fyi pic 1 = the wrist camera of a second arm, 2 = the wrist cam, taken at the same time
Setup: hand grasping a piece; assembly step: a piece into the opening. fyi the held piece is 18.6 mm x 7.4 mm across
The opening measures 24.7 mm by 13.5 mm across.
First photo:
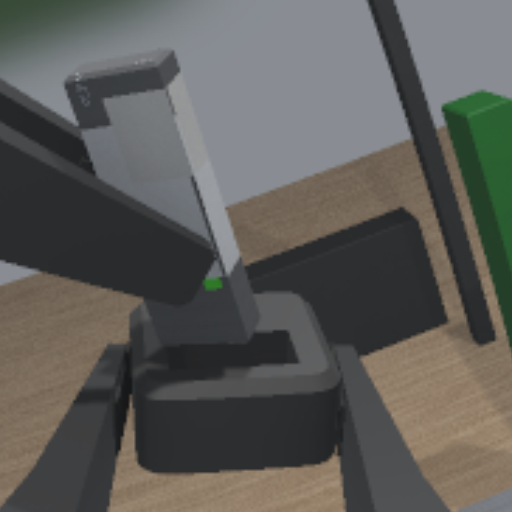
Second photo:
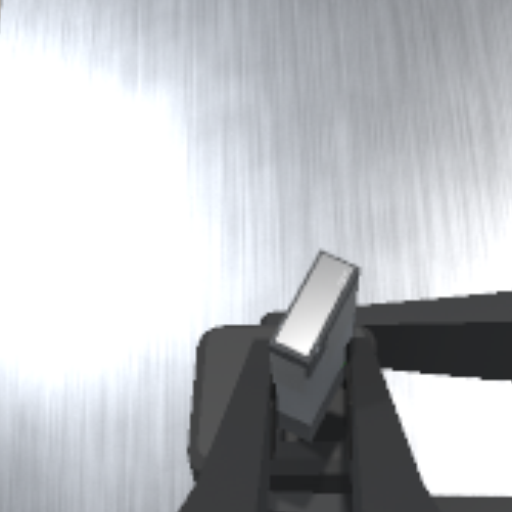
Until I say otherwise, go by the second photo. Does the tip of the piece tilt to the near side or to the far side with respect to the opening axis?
Far side
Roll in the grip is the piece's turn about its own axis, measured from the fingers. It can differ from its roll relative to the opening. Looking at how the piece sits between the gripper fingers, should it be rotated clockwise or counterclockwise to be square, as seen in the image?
Counterclockwise
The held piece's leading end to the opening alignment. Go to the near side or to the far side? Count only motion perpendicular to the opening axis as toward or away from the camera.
Far side
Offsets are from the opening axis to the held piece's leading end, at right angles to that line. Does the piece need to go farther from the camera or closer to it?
Farther from the camera, by 3.8 mm.
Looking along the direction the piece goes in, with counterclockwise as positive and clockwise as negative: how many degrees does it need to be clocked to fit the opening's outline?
27°
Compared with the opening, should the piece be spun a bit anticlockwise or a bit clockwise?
anticlockwise
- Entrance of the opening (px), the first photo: [230, 349]
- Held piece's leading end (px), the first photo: [211, 335]
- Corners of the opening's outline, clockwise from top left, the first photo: [164, 336], [287, 330], [300, 363], [169, 370]
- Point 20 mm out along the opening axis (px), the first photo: [232, 256]
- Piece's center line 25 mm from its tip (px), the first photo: [172, 224]
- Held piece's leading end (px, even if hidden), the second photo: [314, 397]
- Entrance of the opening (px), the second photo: [314, 391]
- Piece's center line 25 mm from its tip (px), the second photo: [315, 362]
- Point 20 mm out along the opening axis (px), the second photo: [310, 338]
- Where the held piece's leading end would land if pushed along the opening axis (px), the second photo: [315, 406]
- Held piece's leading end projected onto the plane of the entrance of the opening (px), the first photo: [211, 351]
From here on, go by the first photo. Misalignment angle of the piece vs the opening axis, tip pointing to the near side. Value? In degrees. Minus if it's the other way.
-4
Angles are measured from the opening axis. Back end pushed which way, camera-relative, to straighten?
Away from the camera.
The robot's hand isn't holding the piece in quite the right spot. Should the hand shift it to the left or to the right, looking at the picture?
It should shift it to the right.
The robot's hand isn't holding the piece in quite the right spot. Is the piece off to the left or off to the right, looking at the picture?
It's off to the left.
